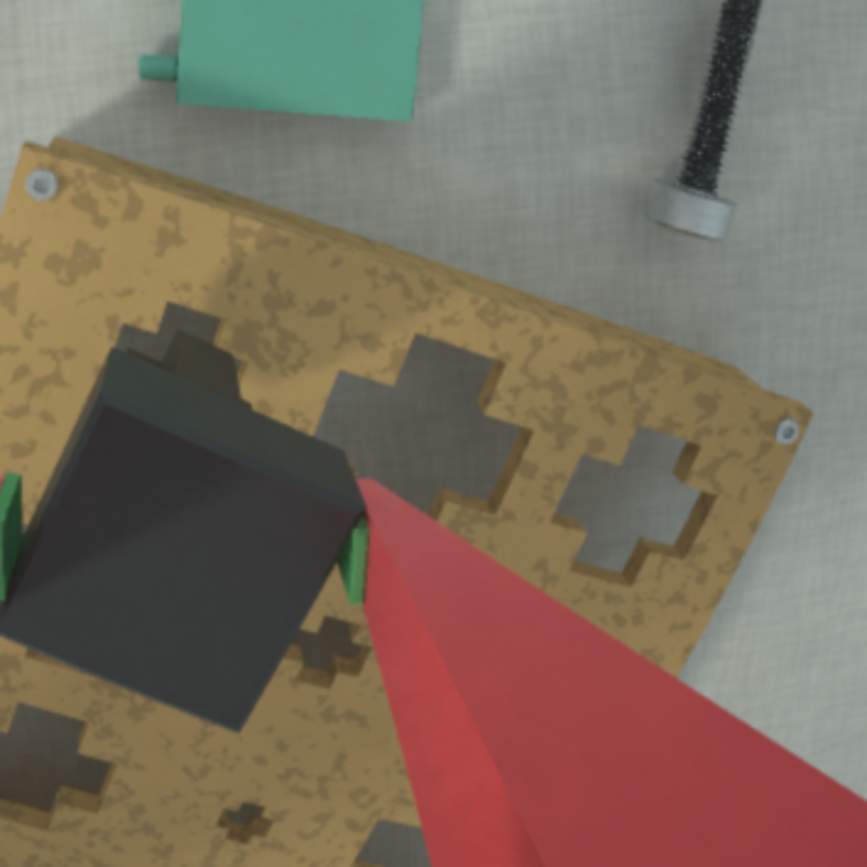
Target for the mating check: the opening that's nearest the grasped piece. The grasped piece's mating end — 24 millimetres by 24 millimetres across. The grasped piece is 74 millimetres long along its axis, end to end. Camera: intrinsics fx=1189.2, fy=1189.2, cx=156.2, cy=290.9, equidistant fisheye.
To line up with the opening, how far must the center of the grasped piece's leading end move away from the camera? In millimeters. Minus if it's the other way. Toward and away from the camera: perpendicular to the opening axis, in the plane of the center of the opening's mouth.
0

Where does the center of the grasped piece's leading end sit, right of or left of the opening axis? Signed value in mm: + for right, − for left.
0

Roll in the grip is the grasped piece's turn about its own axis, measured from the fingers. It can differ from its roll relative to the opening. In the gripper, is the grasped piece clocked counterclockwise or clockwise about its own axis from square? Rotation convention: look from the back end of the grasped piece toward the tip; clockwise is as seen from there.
Clockwise

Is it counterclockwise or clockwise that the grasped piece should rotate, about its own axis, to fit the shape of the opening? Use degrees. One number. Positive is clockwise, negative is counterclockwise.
-7

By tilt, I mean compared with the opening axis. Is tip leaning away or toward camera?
away
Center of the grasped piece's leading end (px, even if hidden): (176, 400)
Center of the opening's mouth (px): (176, 370)
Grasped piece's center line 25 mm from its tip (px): (175, 444)
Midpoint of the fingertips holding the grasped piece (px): (177, 508)
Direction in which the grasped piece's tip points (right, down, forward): [0.02, -0.19, 0.98]
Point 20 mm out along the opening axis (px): (176, 409)
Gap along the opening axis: 15 mm
